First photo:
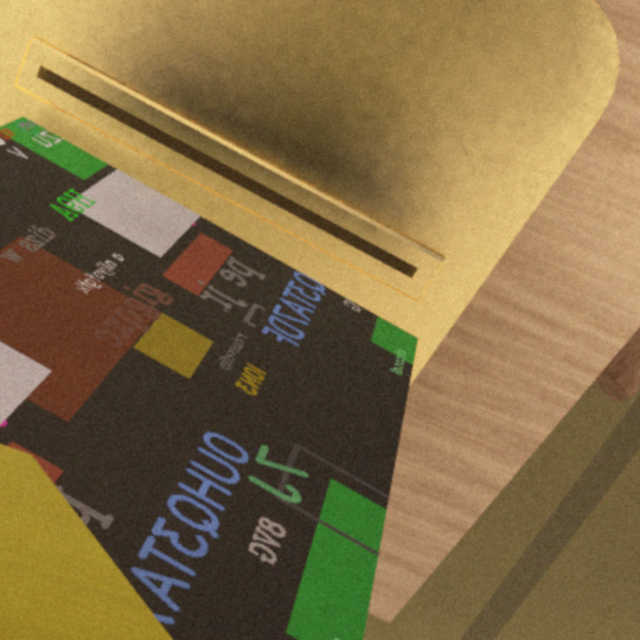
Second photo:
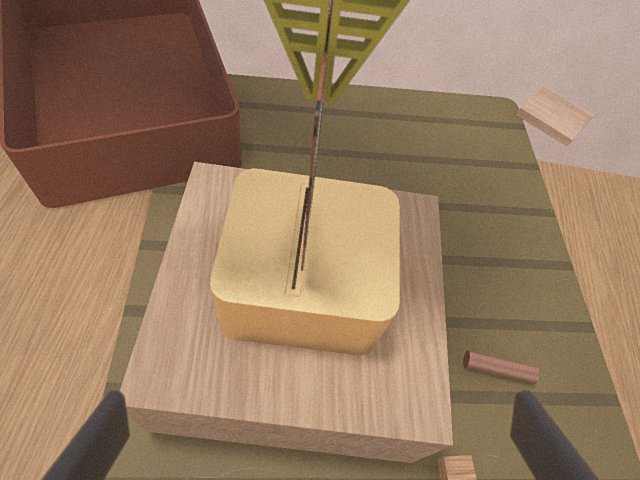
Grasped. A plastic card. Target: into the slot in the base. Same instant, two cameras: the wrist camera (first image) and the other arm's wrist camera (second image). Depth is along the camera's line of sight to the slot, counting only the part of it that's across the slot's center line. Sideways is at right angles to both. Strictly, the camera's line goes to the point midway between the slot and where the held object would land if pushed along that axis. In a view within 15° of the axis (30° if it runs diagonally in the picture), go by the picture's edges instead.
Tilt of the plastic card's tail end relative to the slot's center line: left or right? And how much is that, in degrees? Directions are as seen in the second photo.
left, 1 degree
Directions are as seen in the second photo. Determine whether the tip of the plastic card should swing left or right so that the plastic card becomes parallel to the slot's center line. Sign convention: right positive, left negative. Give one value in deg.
-1
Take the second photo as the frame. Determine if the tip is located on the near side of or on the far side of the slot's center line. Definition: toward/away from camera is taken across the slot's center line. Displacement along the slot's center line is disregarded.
far side
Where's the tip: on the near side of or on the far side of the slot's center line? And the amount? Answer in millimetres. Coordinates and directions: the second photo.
far side, 2.5 mm
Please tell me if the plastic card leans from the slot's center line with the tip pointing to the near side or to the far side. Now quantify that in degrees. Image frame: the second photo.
far side, 3 degrees
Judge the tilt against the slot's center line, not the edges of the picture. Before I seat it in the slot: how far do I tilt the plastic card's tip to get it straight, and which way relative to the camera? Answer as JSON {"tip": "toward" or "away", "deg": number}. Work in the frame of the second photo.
{"tip": "toward", "deg": 3}
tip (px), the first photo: (218, 229)
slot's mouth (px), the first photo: (227, 172)
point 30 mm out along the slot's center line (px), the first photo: (178, 248)
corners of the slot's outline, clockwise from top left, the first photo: (46, 68), (412, 265), (406, 275), (41, 79)
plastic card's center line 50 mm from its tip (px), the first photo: (80, 389)
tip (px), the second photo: (309, 214)
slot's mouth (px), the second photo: (300, 234)
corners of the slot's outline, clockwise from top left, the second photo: (305, 188), (308, 188), (295, 287), (291, 287)
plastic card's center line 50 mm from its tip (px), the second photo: (317, 133)
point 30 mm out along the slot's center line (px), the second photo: (306, 193)
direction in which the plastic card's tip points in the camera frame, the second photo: [-0.08, 0.48, 0.87]
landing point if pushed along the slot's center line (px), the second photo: (306, 230)
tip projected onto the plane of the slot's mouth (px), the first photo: (236, 199)
